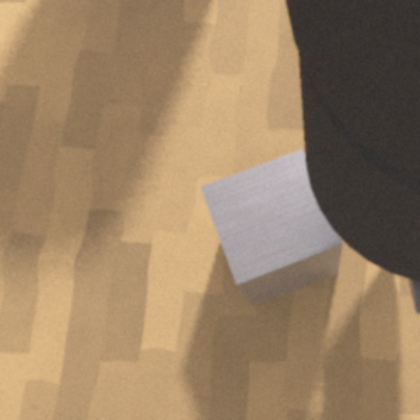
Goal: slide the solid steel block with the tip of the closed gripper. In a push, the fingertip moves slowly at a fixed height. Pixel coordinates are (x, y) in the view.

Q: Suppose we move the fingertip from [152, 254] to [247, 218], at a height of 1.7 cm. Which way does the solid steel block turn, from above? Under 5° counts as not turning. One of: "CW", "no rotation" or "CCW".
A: CW

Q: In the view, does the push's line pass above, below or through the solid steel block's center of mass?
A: Above it

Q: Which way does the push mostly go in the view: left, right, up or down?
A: right
